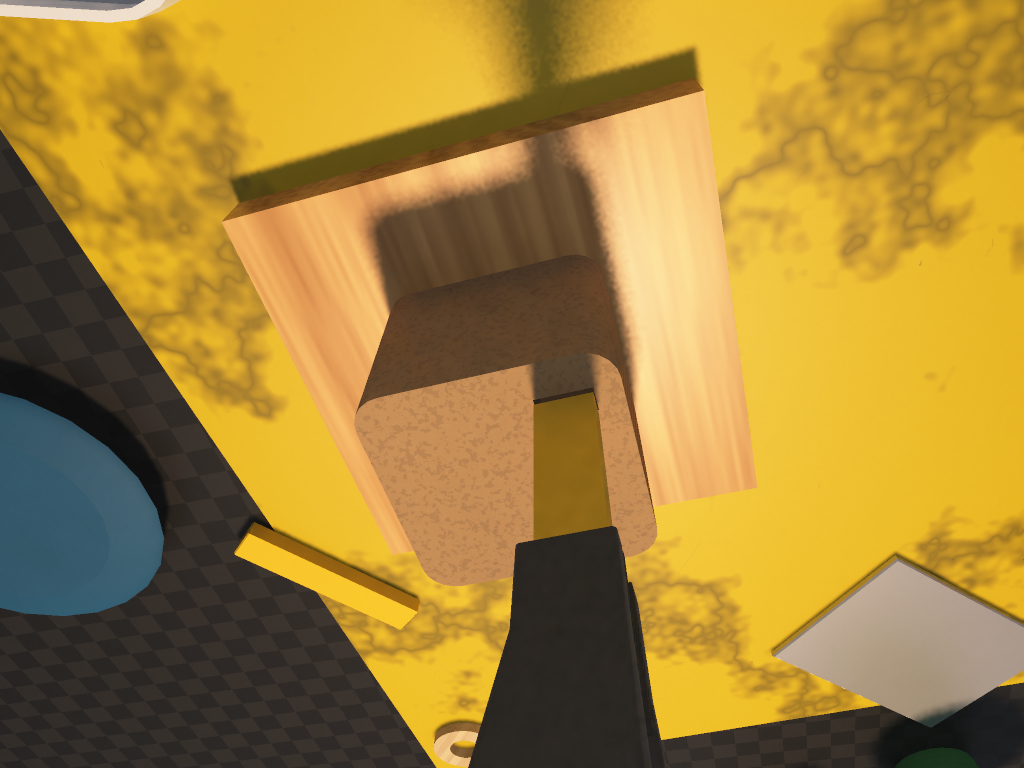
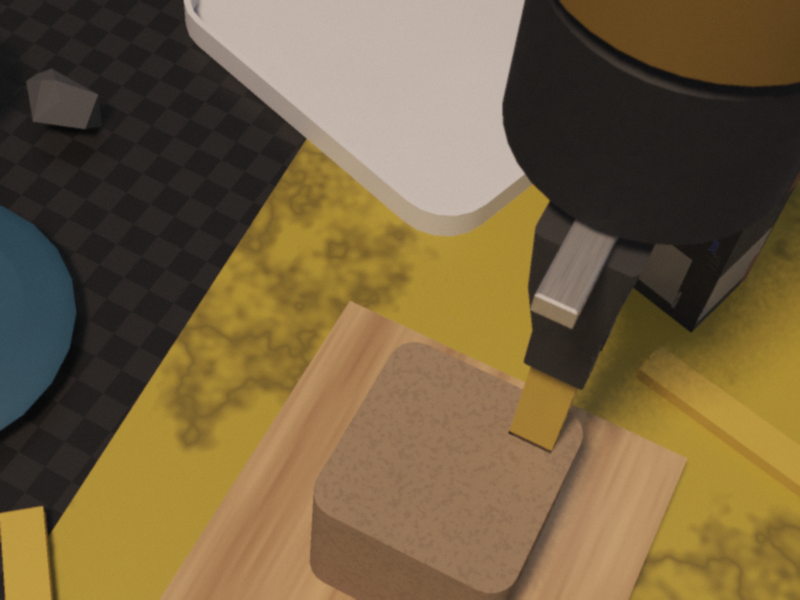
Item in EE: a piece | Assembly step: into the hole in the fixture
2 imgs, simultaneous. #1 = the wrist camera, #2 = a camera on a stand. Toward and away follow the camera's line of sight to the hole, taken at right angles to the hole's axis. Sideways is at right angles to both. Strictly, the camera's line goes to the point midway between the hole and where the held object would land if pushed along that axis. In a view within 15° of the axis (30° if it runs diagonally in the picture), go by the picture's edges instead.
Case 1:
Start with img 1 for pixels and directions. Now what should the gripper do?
It's lined up and straight, so push it straight in.
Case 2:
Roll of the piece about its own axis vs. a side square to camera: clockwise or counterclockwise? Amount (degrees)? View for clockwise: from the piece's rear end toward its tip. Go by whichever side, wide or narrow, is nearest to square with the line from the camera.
10.6 degrees counterclockwise
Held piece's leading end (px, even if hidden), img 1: (566, 407)
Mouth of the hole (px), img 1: (566, 405)
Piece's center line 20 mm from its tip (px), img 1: (569, 465)
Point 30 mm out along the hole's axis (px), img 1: (571, 495)
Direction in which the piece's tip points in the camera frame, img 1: [0.02, -0.55, 0.83]
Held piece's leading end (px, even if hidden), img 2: (534, 433)
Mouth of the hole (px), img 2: (533, 435)
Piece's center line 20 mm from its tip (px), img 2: (546, 400)
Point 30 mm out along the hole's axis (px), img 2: (551, 385)
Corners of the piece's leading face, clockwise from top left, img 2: (518, 417), (556, 435), (550, 449), (511, 430)
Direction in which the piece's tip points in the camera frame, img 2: [-0.08, 0.54, 0.84]
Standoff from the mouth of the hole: 1.1 mm
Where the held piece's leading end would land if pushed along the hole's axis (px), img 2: (533, 435)
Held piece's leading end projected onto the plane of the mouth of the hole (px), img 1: (566, 405)
